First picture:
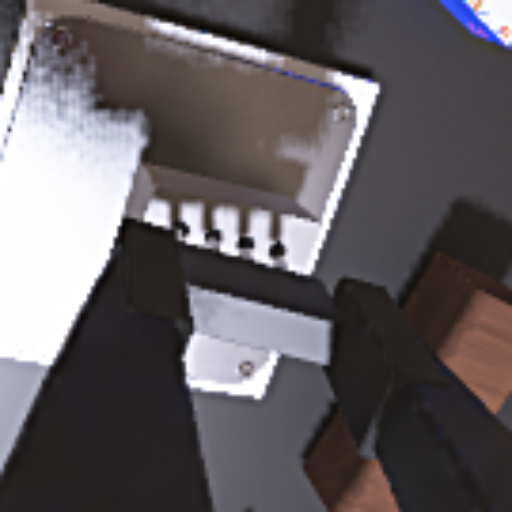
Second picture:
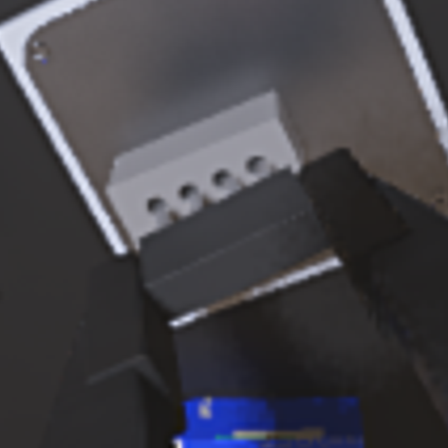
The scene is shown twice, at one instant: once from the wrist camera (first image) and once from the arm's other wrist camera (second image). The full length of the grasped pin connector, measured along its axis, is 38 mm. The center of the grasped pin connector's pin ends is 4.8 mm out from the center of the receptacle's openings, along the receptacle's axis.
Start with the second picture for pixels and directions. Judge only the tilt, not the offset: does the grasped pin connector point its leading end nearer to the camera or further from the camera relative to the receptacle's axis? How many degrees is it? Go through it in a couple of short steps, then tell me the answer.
Leading end at (213, 192)
30 mm back along its center line: (233, 250)
If it were straight, that would be at (207, 263)
The difference has a component of 14.2 px nearer to the camera
At about 4.71 px/mm, that's 14.2 / 4.71 = 3.0 mm
Its rear end leans asin(3.0 / 30) = 6° that way, so its leading end points further from the camera
=> Further, 6°
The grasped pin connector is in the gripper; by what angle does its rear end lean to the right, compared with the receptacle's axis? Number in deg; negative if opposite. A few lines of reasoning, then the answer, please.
Leading end at (213, 192)
30 mm back along its center line: (233, 250)
If it were straight, that would be at (207, 263)
The difference has a component of 24.1 px to the right
At about 5.43 px/mm, that's 24.1 / 5.43 = 4.4 mm
Its rear end leans asin(4.4 / 30) = 8° that way, so its leading end points to the left
=> 8
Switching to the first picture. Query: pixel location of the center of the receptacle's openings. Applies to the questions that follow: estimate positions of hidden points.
(230, 241)
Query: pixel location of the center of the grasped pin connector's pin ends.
(228, 249)
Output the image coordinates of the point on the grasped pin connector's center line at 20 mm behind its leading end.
(240, 286)
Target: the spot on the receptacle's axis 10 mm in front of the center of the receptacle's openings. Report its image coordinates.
(244, 258)
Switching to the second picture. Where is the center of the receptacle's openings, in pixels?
(206, 187)
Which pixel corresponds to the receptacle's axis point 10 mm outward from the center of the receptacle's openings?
(204, 208)
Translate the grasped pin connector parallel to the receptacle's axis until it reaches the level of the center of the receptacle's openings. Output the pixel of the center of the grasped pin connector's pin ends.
(213, 182)
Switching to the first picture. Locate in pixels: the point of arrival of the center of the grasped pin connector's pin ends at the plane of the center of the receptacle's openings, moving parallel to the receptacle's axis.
(221, 241)
